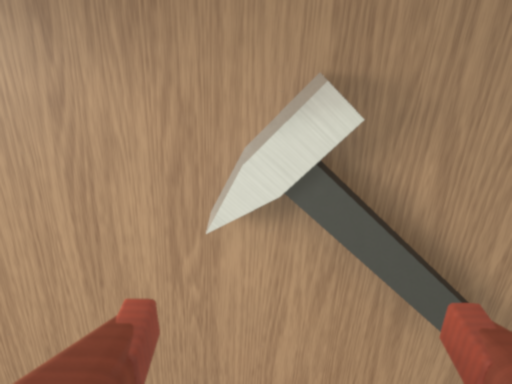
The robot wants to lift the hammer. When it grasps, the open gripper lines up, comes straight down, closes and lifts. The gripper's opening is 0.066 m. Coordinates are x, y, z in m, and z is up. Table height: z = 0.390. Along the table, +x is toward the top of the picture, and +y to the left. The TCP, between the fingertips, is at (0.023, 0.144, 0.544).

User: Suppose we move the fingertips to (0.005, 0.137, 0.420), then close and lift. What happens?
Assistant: The fingers miss it, and close on air.

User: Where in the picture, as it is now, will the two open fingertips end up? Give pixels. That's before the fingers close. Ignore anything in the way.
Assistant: (229, 175) and (351, 177)

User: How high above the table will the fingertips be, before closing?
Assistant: 0.030 m

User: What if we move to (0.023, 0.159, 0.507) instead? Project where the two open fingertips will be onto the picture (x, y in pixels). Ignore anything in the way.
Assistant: (140, 232) and (348, 235)

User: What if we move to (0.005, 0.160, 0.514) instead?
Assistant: (137, 291) and (343, 294)
